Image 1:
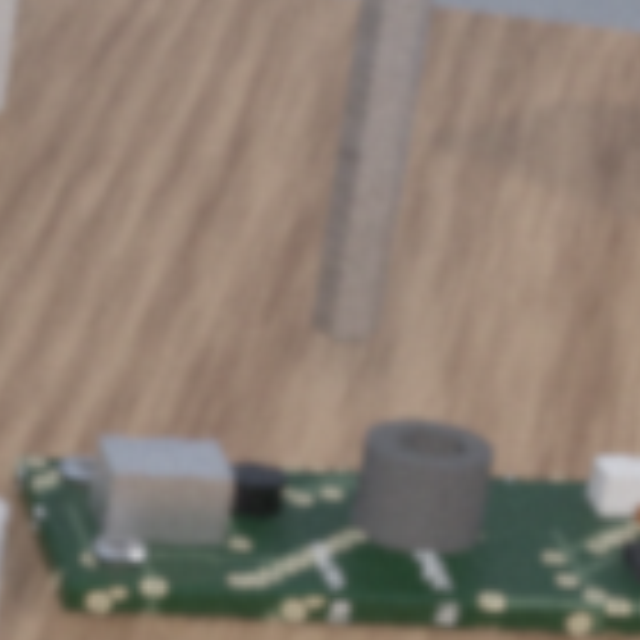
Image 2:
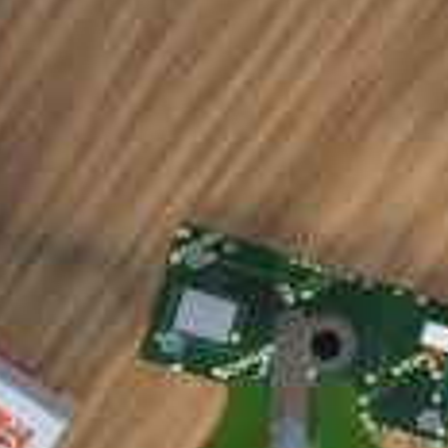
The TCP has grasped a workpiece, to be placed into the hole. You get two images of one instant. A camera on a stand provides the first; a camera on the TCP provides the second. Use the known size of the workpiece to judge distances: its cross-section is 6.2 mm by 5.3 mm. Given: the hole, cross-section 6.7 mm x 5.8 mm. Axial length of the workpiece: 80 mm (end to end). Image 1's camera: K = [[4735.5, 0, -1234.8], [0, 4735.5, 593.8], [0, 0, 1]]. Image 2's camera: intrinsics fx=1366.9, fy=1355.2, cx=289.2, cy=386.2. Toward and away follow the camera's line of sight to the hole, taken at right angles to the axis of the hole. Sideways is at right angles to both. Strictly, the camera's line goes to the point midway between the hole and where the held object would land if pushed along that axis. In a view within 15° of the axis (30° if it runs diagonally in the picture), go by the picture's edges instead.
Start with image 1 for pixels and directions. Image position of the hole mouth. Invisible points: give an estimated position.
(429, 443)
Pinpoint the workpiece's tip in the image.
(344, 331)
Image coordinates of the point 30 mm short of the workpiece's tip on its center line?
(394, 16)
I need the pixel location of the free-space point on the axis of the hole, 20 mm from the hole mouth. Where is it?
(466, 238)
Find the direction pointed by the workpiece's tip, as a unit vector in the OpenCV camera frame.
[0.00, 0.90, 0.43]
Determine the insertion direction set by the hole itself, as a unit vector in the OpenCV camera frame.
[-0.01, 0.90, 0.43]
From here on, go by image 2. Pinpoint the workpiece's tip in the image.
(292, 322)
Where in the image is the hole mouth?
(326, 345)
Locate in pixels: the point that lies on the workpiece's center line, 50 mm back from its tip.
(290, 385)
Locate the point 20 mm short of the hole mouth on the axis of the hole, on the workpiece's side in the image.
(329, 368)
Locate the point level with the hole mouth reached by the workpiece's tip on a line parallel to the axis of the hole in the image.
(292, 313)
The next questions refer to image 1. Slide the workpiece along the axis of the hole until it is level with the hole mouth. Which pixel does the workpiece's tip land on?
(329, 422)
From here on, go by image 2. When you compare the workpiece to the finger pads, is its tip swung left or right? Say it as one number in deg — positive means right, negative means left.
0.4
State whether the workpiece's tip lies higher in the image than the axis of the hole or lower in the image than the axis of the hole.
higher
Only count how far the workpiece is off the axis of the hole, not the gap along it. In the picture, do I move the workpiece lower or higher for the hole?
Move it lower in the picture.
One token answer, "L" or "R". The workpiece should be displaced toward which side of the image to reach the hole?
R
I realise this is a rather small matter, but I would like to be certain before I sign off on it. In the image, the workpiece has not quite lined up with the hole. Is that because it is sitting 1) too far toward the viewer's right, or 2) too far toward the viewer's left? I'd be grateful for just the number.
2
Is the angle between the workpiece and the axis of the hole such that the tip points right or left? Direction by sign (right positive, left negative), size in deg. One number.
0.4
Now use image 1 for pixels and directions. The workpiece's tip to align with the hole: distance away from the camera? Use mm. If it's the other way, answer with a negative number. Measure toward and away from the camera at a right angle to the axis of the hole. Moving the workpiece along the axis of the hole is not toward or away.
-2
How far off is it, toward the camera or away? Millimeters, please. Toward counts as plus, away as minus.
-2 mm
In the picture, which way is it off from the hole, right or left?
left
